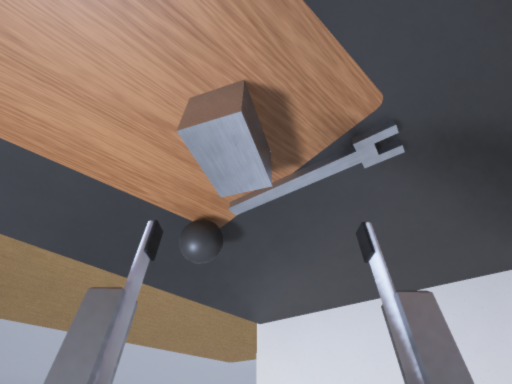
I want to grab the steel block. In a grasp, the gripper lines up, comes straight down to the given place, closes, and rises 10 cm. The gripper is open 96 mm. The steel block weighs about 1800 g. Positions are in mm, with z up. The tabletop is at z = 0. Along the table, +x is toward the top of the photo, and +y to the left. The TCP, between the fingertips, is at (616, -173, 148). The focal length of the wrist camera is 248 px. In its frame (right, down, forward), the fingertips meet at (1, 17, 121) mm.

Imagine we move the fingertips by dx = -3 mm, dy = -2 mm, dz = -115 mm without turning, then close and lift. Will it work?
No.
